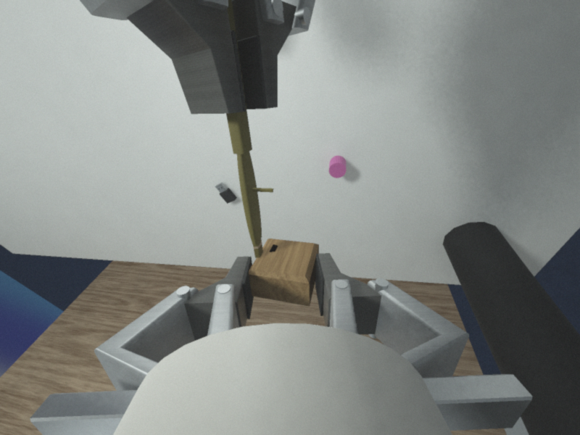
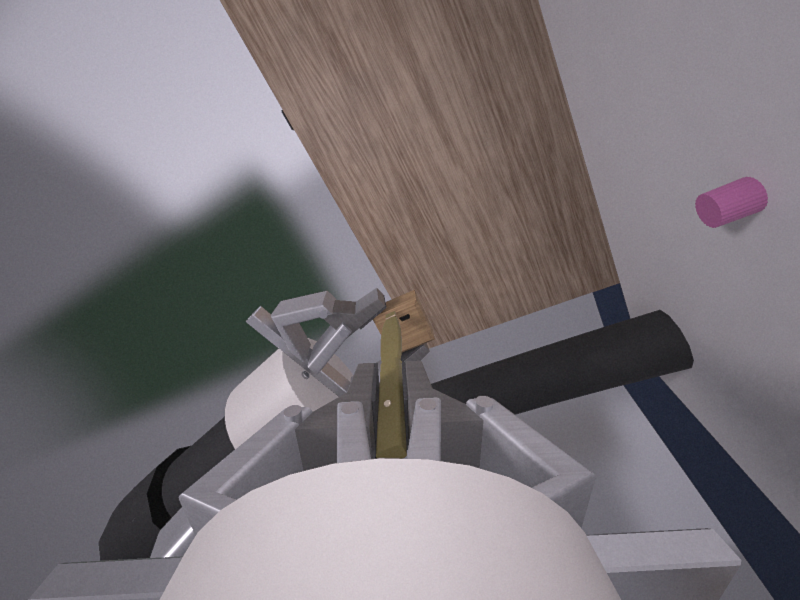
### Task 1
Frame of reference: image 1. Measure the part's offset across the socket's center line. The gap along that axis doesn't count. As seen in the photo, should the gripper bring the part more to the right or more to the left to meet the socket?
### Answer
It should bring it more to the right.
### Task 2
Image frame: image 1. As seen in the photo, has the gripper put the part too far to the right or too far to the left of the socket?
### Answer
It has put it too far to the left.
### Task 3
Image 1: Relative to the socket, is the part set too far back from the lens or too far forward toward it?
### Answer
Too far forward toward the lens, 3.2 mm.
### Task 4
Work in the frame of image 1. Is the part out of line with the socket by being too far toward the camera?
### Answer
Yes
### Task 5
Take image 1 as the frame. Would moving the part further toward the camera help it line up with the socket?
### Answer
No
